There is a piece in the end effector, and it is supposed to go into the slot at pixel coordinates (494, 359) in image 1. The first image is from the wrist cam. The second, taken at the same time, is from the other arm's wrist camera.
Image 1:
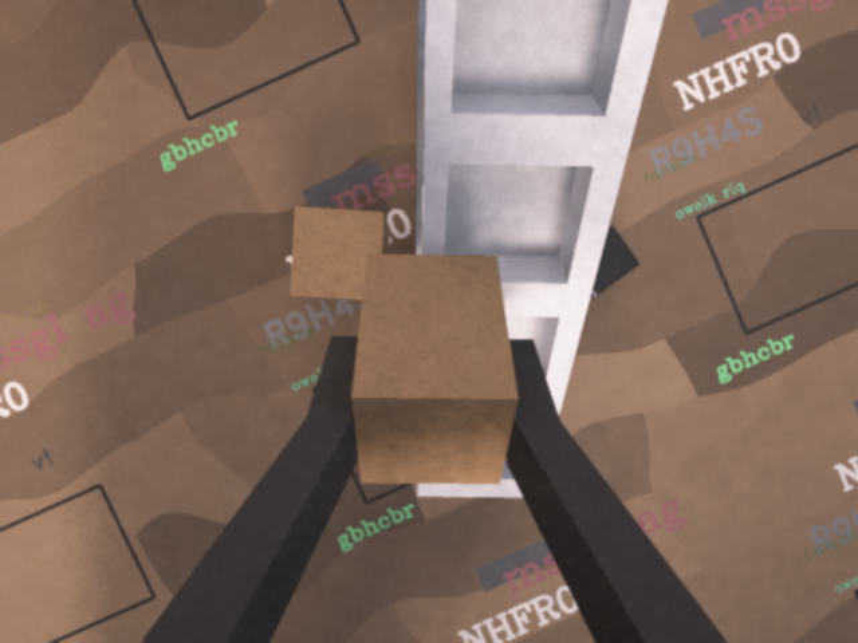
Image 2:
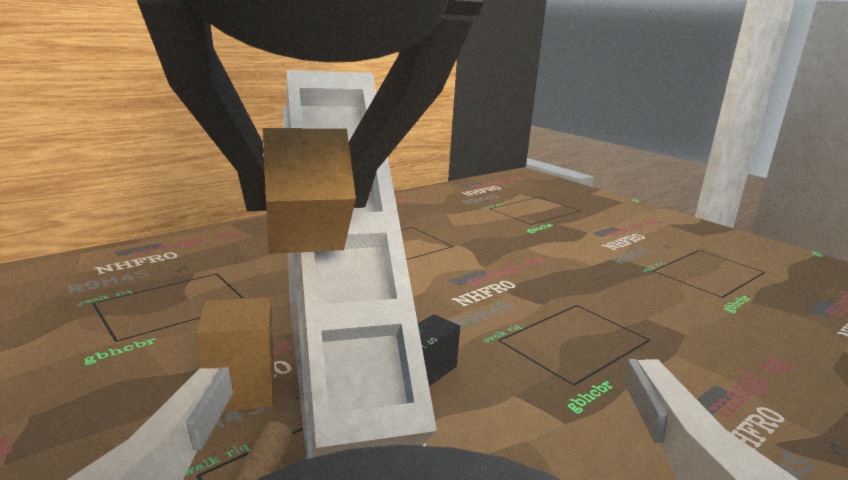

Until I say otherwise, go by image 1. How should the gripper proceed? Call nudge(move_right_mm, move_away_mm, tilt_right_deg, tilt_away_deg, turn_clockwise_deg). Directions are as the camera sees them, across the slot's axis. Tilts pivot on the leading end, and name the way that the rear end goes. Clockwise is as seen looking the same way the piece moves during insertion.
nudge(18.7, 28.9, 0, -4, 0)
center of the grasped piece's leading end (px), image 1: (430, 302)
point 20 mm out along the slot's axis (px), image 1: (501, 404)
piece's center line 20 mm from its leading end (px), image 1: (431, 351)
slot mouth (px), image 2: (354, 266)
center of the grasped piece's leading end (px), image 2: (304, 219)
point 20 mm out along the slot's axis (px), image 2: (358, 246)
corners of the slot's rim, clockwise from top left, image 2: (312, 235), (386, 232), (397, 298), (318, 304)
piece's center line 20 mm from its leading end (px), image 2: (305, 199)
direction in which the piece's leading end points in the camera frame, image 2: [-0.22, 0.44, 0.87]
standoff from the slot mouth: 3.3 mm
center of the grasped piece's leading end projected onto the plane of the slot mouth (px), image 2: (304, 222)
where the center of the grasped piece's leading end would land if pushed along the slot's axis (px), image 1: (430, 295)
